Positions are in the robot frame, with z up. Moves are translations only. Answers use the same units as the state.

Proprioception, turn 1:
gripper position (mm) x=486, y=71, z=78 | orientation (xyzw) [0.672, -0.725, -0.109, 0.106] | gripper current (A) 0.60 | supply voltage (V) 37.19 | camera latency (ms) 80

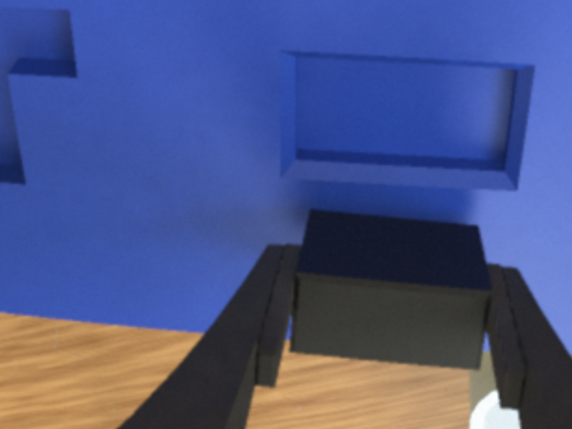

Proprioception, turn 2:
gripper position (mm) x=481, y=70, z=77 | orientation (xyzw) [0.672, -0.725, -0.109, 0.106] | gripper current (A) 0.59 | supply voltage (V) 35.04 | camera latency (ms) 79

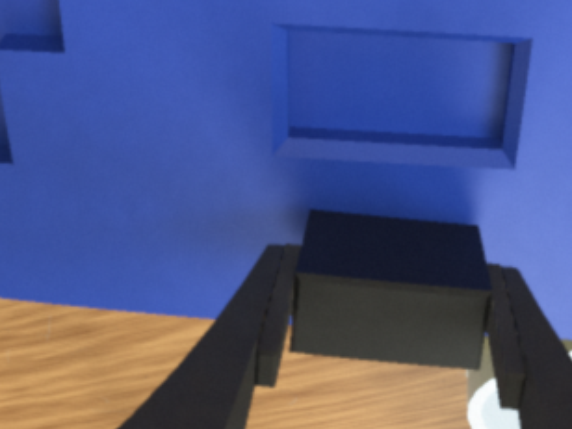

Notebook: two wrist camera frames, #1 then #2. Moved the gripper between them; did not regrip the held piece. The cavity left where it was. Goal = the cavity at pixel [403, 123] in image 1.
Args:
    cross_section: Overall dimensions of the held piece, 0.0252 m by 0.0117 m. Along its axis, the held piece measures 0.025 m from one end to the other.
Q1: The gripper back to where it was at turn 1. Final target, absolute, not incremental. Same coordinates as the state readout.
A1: x=486, y=71, z=78
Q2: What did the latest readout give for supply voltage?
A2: 35.04 V
